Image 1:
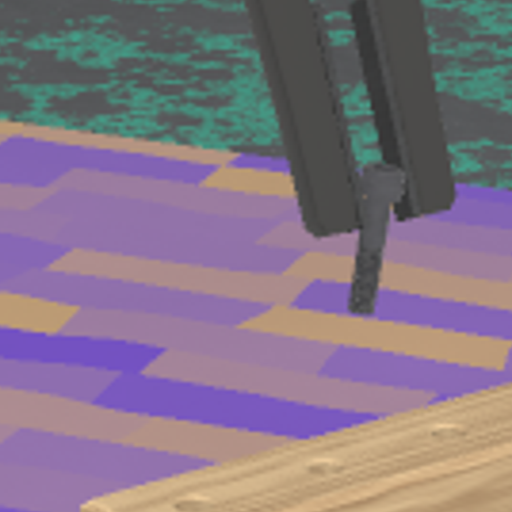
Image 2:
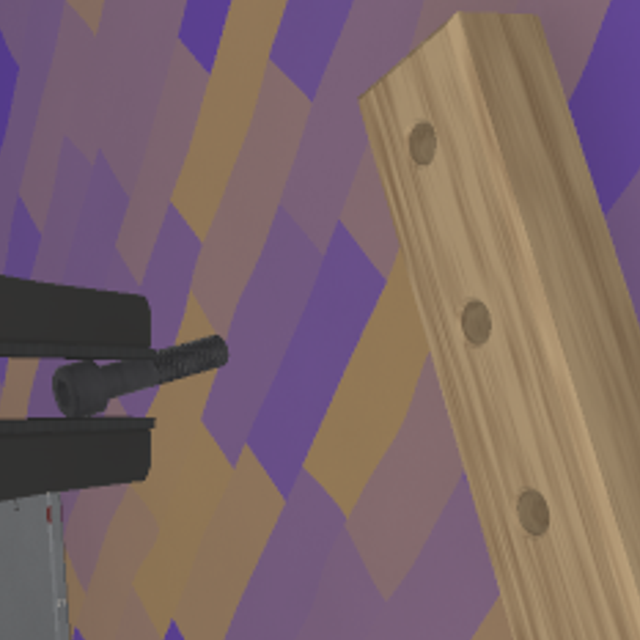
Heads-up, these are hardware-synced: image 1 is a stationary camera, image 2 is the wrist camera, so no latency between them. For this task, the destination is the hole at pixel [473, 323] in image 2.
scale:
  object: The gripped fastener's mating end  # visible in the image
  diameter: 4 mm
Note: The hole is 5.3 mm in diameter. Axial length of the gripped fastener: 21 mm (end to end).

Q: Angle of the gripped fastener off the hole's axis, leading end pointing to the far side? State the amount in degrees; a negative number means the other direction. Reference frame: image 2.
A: -0.5
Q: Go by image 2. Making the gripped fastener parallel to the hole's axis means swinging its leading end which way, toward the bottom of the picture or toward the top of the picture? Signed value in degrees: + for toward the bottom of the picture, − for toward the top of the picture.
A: 8.4
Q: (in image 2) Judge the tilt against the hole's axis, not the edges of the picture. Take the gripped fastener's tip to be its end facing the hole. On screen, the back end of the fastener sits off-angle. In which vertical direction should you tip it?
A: Up
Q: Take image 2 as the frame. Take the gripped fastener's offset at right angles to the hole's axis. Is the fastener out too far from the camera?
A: Yes
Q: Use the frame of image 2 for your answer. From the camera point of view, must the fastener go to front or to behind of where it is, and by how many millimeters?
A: To front, 12.3 mm
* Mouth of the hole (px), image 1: (324, 466)
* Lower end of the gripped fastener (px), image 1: (360, 311)
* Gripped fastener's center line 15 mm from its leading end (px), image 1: (377, 208)
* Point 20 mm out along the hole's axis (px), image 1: (326, 337)
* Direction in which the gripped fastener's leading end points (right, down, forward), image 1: [-0.16, 0.93, 0.33]
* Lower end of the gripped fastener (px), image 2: (220, 350)
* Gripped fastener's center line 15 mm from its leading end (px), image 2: (109, 381)
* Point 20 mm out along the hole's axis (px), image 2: (338, 337)
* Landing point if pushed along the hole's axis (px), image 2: (408, 329)
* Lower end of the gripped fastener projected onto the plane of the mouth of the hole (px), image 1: (357, 497)
